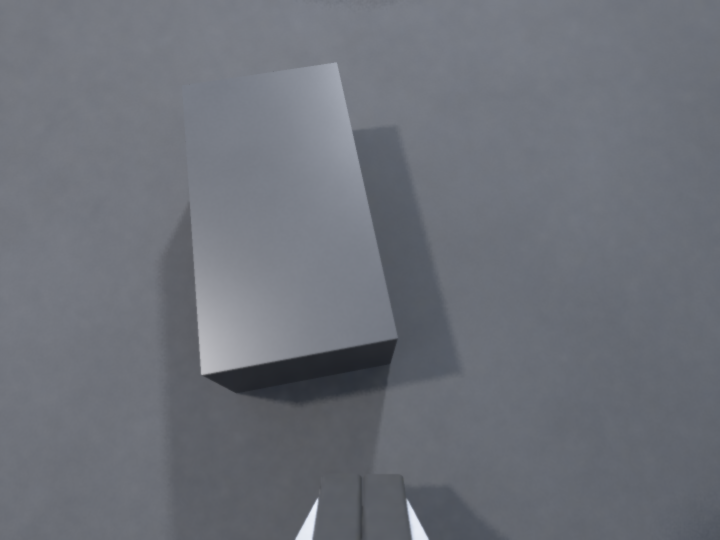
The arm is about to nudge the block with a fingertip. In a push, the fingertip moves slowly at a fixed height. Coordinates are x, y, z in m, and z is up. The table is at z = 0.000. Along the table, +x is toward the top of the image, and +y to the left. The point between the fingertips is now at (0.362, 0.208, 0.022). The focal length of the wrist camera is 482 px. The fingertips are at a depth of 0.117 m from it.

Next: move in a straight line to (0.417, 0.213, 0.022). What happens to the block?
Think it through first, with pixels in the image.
The push goes from (362, 490) to (347, 278).
In the image, it goes mostly up.
The center of mass is at (287, 225). Projected to the push's height, it's at (284, 218).
The push's line passes right of the center of mass.
Pushing up, right of the center of mass, turns it counterclockwise.
Answer: It slides, and turns counterclockwise by about 5° (seen from above).

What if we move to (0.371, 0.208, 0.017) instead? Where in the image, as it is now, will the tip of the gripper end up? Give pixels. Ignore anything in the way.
(362, 448)

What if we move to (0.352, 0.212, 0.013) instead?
(347, 530)
